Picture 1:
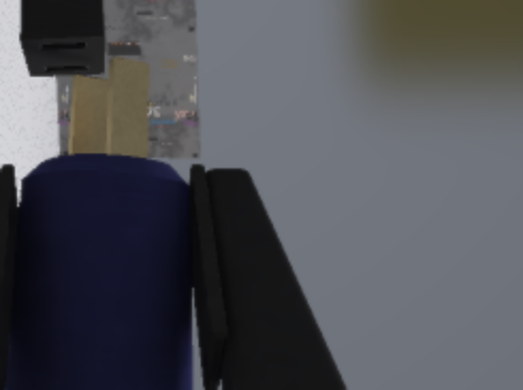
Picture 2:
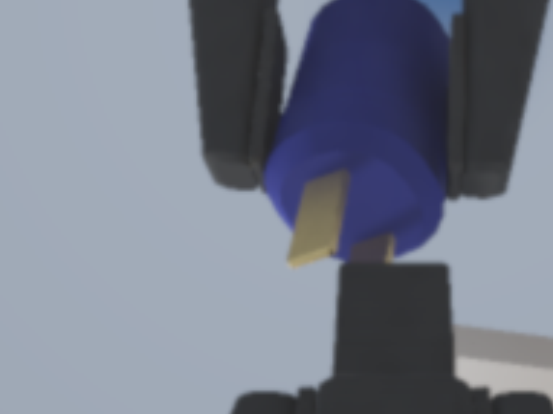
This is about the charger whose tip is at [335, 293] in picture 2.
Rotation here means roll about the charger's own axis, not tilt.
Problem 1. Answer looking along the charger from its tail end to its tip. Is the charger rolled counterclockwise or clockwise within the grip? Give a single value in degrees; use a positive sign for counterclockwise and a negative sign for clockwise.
-29
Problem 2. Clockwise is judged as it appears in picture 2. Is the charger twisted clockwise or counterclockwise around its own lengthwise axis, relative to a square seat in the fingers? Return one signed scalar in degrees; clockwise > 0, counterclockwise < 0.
-29
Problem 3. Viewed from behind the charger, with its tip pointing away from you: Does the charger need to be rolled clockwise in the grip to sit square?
no
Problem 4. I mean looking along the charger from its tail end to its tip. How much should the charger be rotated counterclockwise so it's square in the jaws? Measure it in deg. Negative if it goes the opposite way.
+29
